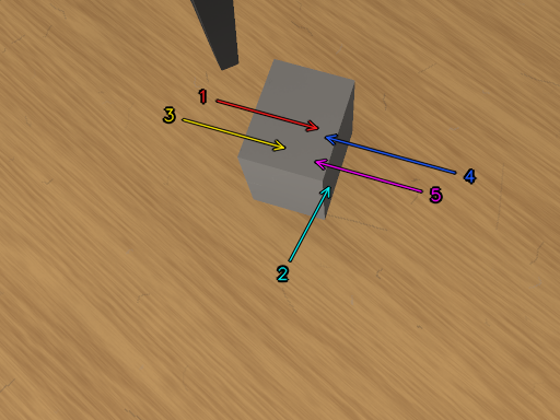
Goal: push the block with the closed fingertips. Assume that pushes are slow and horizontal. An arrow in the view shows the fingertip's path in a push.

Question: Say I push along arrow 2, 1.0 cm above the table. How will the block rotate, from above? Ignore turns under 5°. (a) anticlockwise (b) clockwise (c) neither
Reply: a

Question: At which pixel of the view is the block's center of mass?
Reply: (300, 143)

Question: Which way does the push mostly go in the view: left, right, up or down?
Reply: up

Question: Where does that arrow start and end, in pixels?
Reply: From (290, 260) to (328, 187)
